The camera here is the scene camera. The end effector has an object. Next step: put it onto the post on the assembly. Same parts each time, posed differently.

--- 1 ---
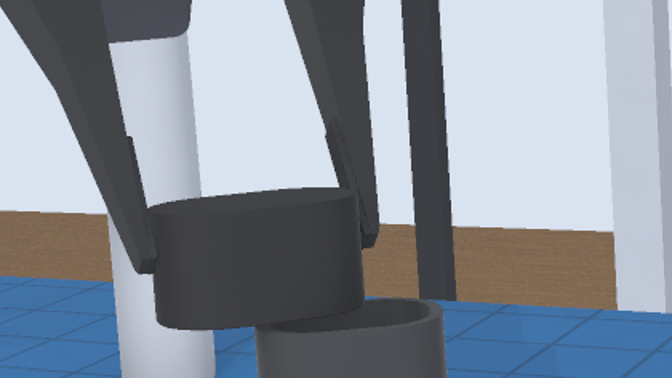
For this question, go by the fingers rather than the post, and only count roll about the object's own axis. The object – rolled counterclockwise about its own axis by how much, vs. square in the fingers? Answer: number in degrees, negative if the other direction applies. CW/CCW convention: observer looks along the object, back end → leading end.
0.0
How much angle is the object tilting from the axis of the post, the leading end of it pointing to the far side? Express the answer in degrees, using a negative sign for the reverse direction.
-3.3

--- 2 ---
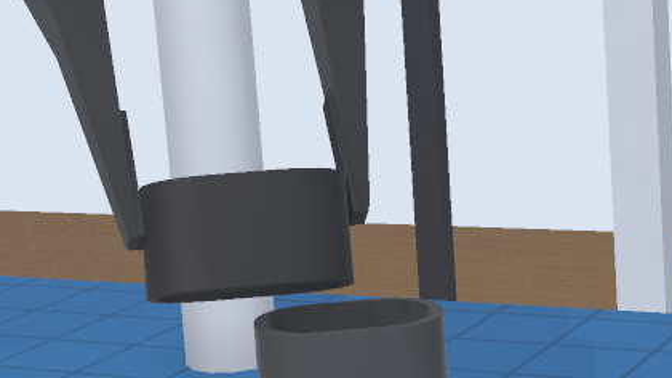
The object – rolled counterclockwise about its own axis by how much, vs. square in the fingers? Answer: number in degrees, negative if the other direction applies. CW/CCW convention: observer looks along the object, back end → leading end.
-8.3
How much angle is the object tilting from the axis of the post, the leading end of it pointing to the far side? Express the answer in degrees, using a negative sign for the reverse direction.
-17.1

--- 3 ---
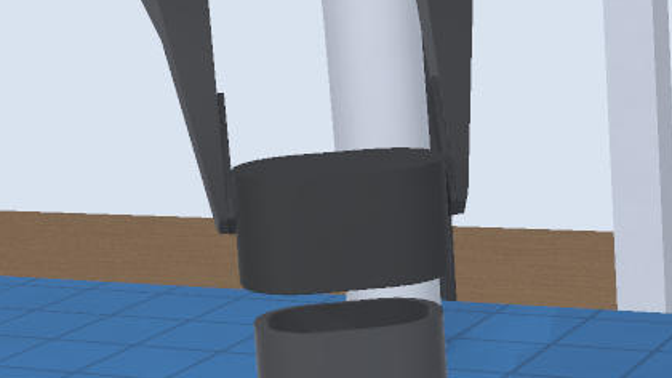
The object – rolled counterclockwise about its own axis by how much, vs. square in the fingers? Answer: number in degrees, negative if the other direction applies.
0.0
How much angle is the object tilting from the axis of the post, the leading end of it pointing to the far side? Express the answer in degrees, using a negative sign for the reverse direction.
0.0
